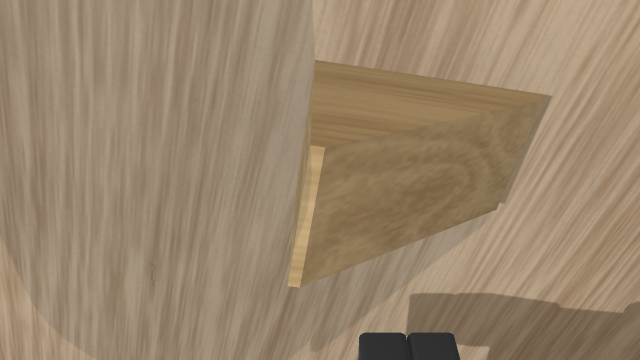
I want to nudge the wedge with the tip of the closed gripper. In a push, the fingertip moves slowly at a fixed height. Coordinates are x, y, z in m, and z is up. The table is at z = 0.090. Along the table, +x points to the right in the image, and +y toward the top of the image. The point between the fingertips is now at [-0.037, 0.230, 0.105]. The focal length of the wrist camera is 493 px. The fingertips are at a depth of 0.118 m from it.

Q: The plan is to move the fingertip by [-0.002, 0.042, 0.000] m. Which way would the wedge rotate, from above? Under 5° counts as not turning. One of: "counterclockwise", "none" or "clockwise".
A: counterclockwise

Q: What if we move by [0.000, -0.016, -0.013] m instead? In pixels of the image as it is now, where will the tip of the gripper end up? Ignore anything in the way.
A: [392, 353]
